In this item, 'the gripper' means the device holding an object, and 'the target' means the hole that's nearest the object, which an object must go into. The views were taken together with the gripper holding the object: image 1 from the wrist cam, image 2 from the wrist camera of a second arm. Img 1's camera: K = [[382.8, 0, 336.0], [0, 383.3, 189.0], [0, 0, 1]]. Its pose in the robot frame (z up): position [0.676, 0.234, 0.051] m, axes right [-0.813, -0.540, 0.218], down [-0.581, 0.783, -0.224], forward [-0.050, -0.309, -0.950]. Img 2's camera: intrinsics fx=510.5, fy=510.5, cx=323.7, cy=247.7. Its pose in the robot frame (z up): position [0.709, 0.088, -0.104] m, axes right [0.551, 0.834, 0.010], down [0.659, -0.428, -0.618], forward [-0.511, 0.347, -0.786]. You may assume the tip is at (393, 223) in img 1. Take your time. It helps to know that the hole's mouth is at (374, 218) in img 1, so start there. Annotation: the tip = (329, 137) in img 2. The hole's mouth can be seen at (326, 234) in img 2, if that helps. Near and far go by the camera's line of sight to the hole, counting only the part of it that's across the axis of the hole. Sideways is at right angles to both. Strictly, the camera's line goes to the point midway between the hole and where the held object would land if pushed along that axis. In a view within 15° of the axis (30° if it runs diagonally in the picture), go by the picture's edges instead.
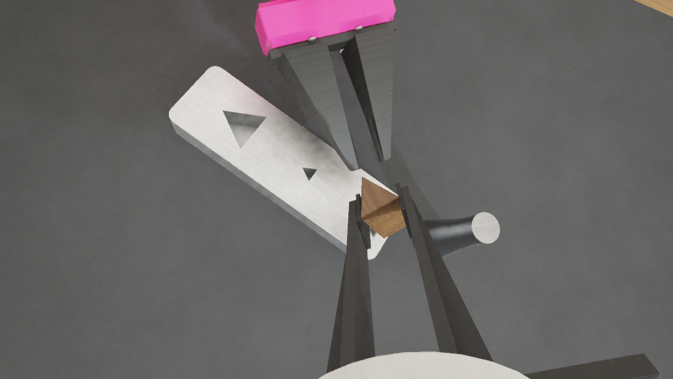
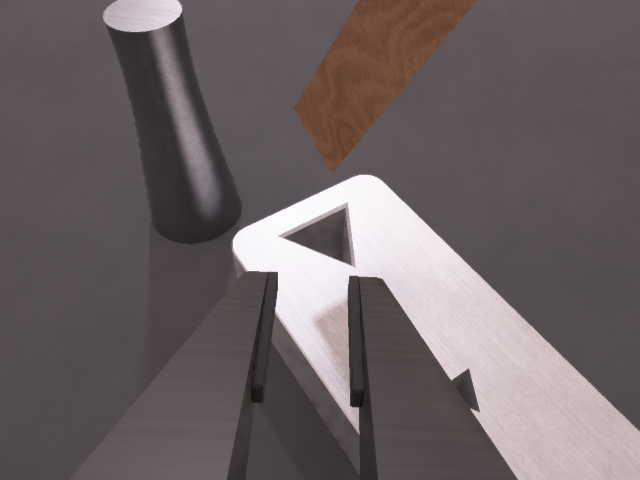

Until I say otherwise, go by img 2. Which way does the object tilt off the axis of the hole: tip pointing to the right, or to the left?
left

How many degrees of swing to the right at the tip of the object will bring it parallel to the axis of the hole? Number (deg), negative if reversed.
25

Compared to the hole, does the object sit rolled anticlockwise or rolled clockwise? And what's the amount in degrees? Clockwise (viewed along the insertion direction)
clockwise, 29°
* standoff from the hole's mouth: 31.4 mm
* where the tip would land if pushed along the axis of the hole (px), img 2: (327, 214)
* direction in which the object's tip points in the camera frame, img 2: [-0.42, 0.40, 0.81]

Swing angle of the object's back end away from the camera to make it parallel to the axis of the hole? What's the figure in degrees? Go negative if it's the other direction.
11

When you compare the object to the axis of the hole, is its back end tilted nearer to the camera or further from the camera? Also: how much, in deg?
nearer, 11°
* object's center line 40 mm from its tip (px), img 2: (411, 27)
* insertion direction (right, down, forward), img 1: [-0.22, 0.22, 0.95]
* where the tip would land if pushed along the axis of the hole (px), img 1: (378, 229)
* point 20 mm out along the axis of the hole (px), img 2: (327, 188)
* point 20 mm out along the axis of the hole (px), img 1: (383, 214)
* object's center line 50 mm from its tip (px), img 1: (383, 210)

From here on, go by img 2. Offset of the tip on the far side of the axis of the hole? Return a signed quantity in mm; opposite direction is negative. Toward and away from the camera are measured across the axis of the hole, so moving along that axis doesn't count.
8.3

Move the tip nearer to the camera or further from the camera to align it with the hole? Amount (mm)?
nearer, 8.3 mm
